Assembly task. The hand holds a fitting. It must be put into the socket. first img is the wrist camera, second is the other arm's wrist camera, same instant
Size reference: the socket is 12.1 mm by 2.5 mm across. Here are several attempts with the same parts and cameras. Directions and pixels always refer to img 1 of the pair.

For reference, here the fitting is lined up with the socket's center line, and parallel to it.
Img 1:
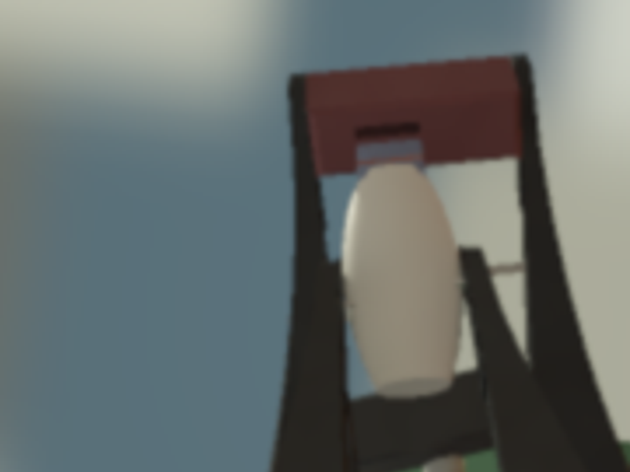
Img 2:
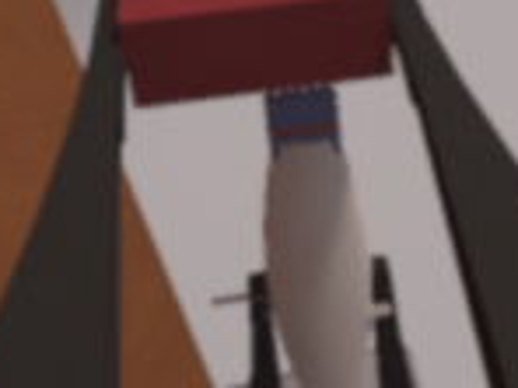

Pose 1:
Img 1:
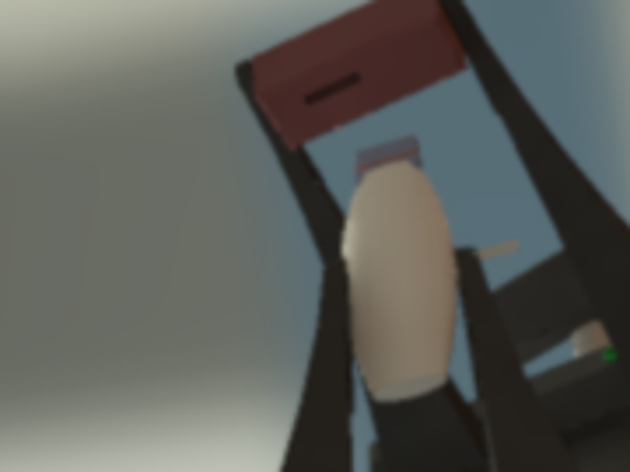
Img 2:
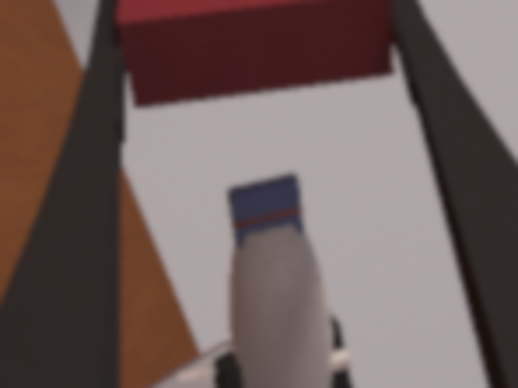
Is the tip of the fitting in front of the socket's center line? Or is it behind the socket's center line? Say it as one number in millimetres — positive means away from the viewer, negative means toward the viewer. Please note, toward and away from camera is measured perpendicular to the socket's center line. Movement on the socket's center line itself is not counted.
0.9

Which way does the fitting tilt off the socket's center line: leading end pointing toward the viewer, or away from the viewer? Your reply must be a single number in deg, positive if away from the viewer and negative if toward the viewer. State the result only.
5

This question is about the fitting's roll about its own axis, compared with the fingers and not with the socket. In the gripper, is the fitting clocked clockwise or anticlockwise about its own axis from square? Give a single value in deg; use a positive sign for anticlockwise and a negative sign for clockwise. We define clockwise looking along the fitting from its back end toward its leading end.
13

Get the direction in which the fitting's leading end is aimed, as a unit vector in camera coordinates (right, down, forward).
[-0.12, -0.60, 0.79]

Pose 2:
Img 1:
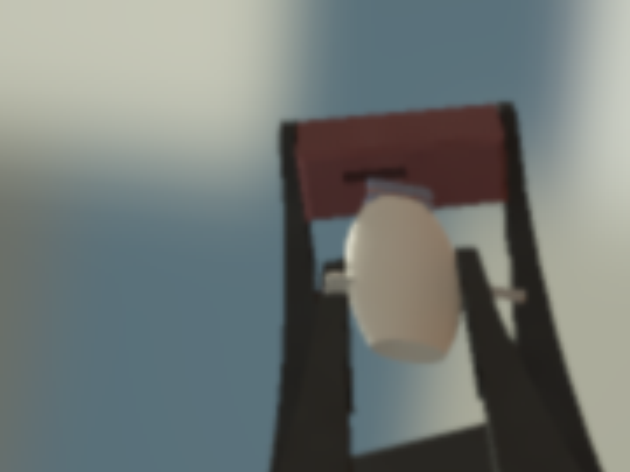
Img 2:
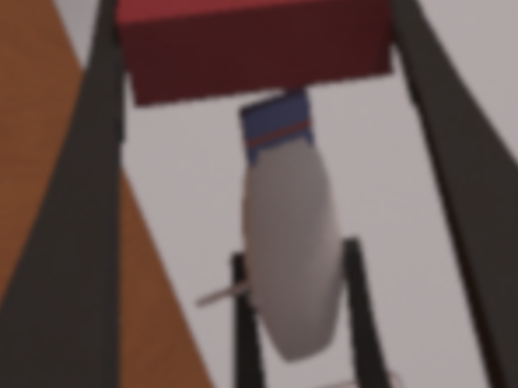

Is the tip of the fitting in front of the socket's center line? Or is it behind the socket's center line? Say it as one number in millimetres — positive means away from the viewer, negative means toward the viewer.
-0.4

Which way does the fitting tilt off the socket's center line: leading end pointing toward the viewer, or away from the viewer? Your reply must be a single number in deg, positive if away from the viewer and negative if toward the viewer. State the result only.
9

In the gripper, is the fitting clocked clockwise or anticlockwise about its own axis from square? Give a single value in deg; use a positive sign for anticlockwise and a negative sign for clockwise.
-16

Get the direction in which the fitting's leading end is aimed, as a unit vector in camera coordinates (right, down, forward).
[-0.09, -0.42, 0.90]
